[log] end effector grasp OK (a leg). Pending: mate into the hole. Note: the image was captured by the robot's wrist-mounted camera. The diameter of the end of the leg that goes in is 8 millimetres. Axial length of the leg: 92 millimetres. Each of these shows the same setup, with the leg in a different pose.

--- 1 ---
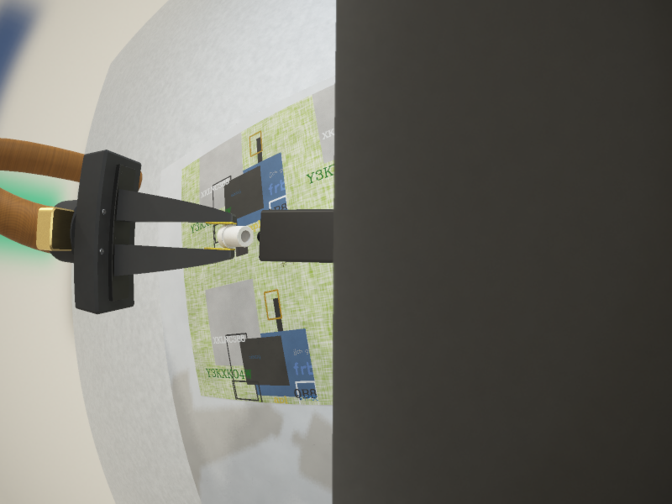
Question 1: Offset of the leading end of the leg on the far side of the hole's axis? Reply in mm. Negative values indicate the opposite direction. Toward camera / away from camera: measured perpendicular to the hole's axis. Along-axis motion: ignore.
0.0
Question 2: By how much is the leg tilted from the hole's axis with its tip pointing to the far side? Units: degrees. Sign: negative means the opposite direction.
0

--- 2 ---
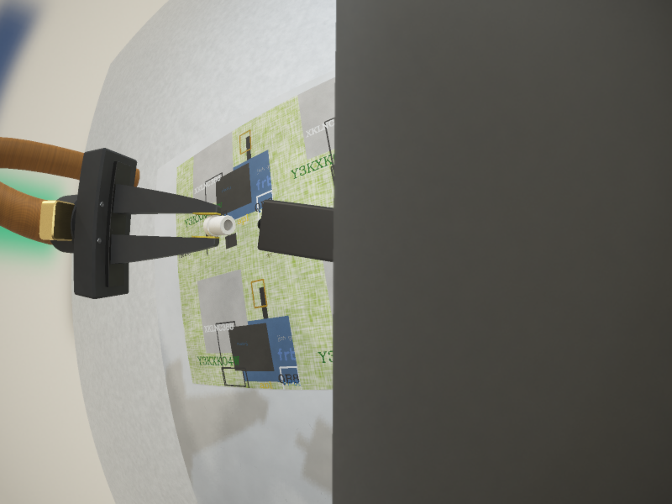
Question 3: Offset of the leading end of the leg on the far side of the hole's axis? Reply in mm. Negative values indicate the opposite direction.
-2.9

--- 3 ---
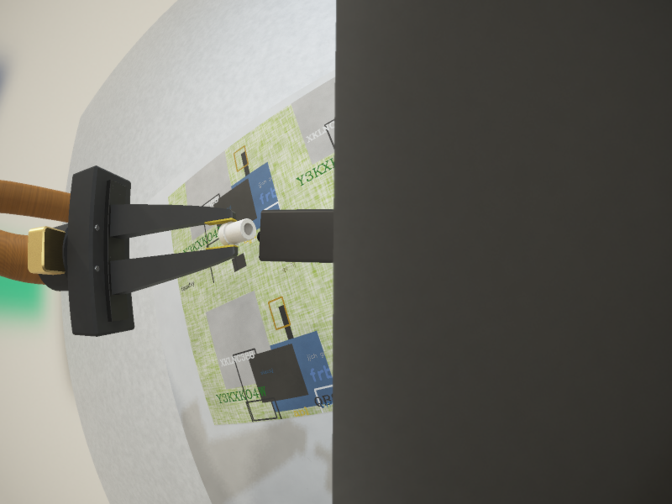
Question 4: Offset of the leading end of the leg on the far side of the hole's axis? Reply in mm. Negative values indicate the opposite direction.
0.0
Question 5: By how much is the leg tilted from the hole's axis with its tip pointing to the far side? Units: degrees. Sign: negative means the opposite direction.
5

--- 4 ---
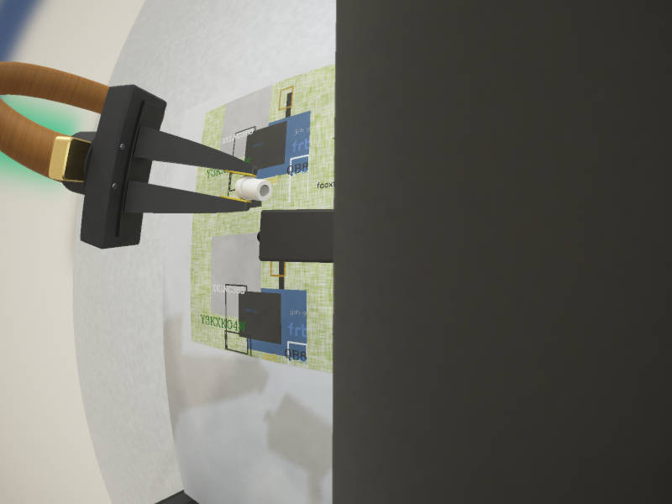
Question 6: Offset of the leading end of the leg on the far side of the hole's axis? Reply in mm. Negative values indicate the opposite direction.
-1.5

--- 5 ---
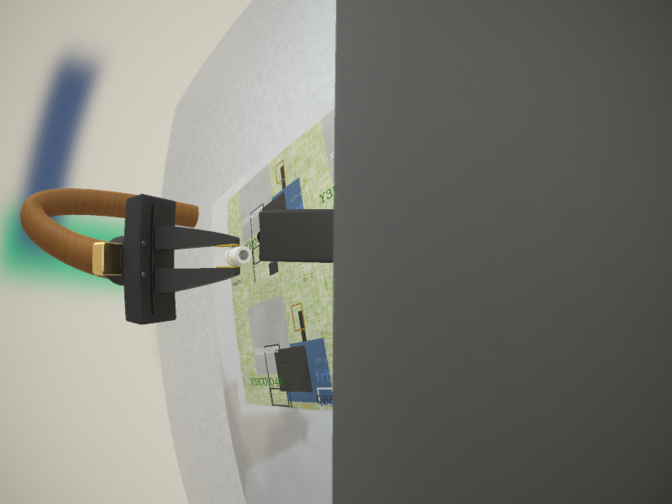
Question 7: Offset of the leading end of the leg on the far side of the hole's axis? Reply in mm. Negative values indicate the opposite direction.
-7.3
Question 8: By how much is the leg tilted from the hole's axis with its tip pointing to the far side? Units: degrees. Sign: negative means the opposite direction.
-15

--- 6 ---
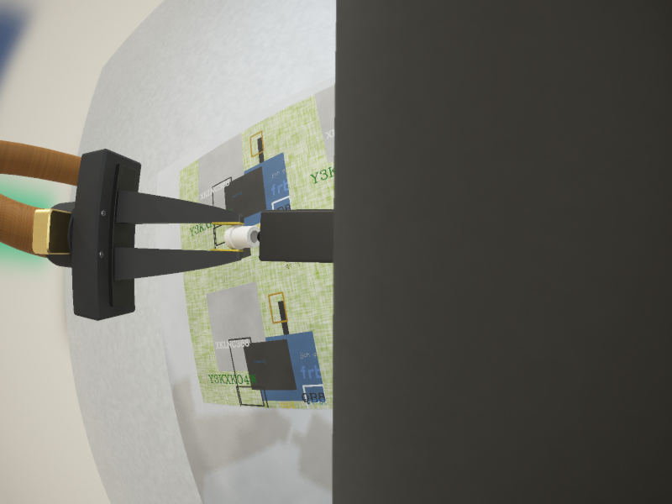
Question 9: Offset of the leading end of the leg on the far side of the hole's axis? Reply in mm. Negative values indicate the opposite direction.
0.0
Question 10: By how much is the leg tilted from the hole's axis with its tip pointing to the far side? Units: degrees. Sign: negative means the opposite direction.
1

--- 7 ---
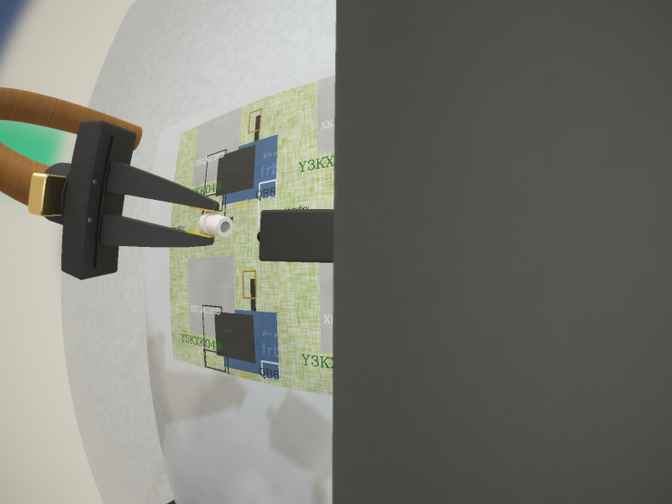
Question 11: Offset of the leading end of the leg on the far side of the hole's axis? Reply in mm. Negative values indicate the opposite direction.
6.8
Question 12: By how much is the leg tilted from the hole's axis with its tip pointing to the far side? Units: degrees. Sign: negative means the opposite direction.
3

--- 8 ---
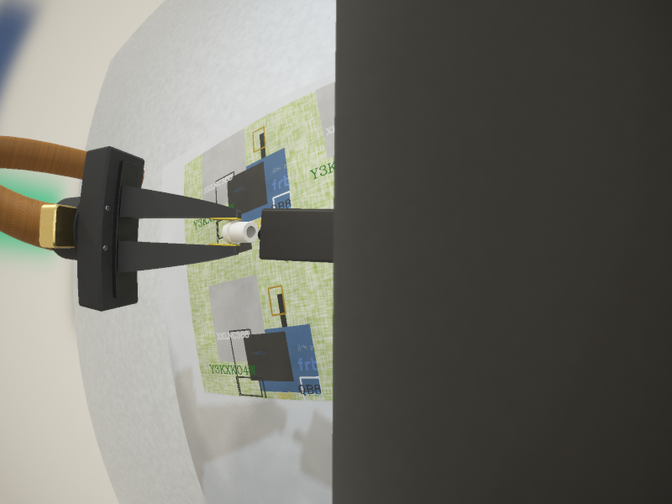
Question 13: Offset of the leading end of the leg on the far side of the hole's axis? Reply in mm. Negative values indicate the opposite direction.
-1.9
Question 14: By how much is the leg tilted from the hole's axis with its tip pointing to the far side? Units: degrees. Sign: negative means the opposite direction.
0
